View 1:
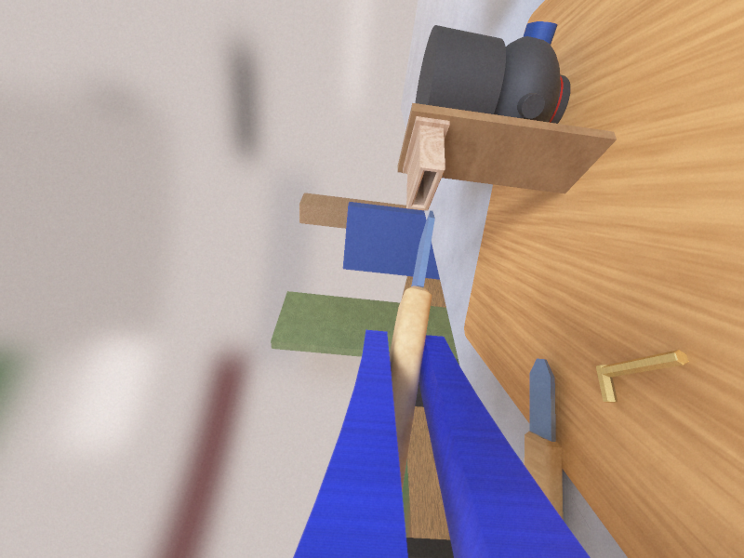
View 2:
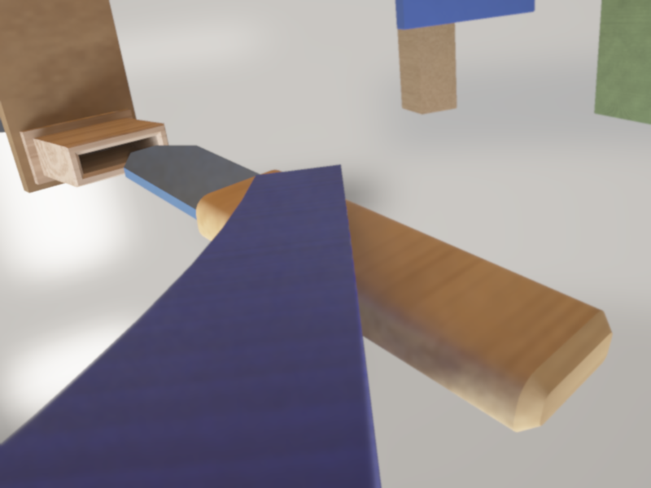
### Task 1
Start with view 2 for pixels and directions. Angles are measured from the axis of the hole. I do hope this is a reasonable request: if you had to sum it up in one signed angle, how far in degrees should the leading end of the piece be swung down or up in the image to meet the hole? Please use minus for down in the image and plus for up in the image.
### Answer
-8°
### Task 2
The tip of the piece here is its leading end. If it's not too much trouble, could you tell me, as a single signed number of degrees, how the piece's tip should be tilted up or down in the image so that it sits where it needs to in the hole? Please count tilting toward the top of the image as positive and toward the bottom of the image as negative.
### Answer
-8°
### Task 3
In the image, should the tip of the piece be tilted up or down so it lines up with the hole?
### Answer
down
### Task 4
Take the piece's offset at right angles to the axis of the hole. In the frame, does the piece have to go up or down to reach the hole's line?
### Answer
It has to go down in the frame.
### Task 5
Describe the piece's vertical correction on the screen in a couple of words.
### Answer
Move it down
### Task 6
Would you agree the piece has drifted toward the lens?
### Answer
Yes
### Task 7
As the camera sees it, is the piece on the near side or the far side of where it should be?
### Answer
the near side
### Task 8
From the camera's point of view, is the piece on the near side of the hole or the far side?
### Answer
The near side.
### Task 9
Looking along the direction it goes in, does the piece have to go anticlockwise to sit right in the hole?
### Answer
No
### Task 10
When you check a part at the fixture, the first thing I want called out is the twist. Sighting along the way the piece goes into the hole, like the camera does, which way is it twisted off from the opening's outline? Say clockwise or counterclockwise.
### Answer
counterclockwise
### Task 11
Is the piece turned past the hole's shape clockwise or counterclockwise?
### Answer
counterclockwise
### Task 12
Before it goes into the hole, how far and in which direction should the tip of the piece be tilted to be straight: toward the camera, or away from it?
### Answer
4° away from the camera
